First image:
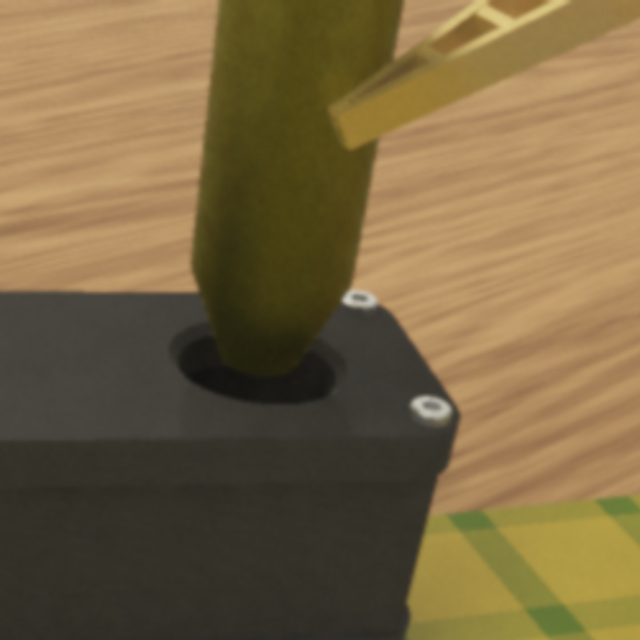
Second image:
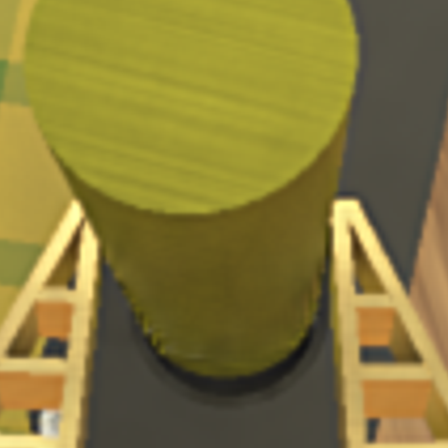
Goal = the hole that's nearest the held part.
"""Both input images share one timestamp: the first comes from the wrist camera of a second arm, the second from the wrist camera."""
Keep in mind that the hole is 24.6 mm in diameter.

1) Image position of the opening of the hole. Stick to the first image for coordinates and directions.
(258, 360)
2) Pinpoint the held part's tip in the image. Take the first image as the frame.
(259, 355)
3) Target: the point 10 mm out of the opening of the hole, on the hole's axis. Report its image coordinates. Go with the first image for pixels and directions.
(267, 300)
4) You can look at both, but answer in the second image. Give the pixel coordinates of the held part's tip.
(229, 305)
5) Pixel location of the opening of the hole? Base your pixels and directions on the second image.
(229, 306)
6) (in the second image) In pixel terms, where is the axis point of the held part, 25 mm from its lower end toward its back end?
(222, 262)
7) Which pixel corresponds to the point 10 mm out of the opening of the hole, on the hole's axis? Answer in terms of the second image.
(230, 294)
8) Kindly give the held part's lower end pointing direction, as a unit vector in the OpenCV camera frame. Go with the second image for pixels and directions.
[0.02, 0.38, 0.93]
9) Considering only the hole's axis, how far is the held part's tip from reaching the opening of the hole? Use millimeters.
1 mm
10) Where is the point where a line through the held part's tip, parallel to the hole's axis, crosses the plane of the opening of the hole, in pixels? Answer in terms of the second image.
(229, 306)
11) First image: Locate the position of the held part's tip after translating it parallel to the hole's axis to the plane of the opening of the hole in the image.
(258, 360)
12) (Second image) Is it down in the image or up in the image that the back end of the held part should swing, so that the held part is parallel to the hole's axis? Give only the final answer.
Down
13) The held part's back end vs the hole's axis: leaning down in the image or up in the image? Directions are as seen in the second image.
Up
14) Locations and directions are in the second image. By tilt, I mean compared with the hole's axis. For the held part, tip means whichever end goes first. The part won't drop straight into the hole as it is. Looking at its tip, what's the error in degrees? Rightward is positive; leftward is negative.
+2.6°
